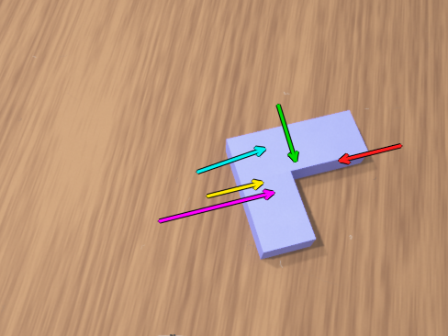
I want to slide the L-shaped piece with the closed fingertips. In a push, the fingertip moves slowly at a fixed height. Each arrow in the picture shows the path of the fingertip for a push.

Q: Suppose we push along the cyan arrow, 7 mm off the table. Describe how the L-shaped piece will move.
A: It slides, and turns clockwise by about 20° (seen from above).
